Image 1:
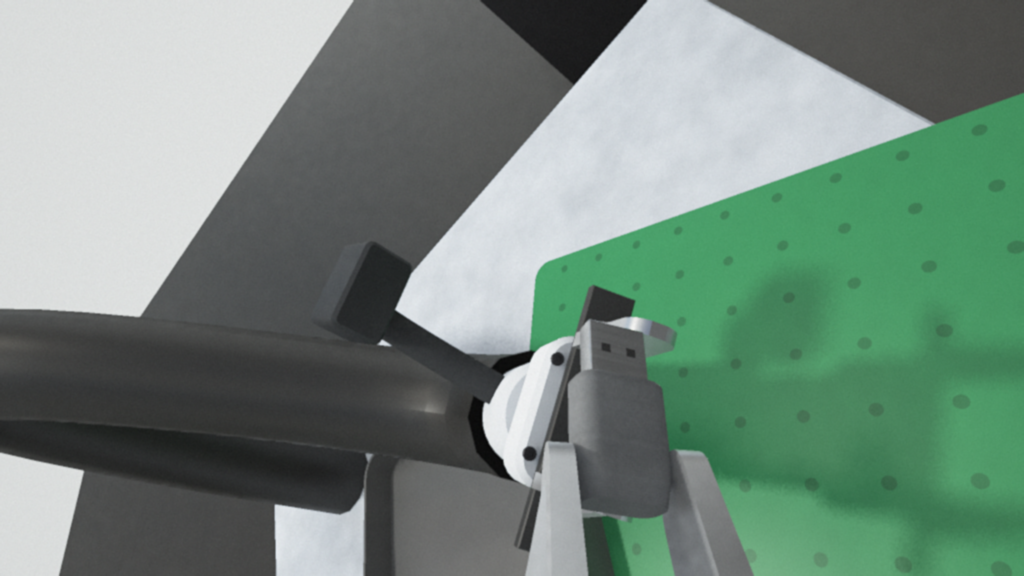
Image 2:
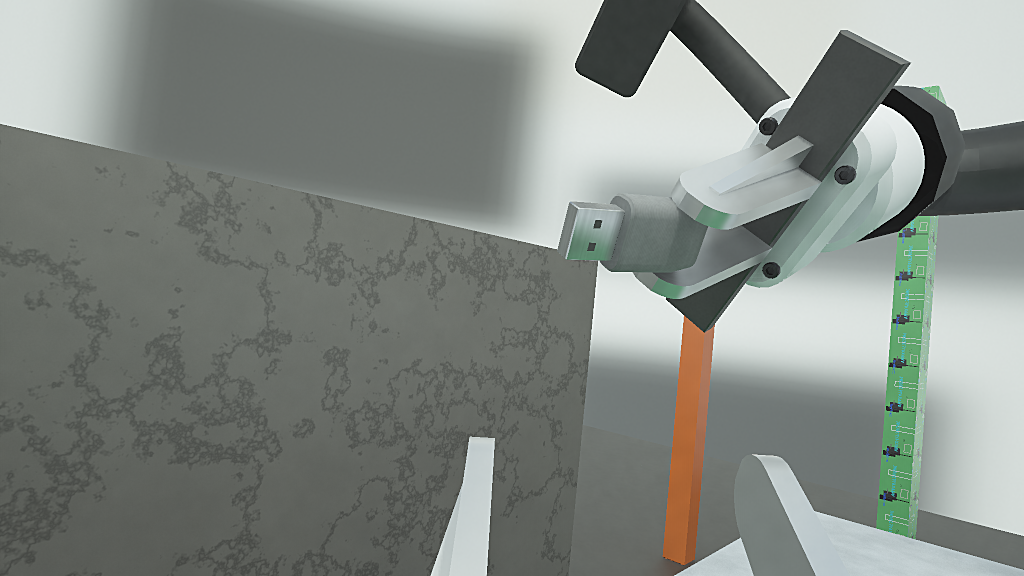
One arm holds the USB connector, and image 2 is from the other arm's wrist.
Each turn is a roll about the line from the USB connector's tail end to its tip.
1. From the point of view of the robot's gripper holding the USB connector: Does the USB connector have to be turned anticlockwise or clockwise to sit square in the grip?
anticlockwise

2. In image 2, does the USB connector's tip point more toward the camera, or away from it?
toward

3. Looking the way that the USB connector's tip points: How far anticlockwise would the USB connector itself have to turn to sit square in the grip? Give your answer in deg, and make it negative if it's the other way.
17
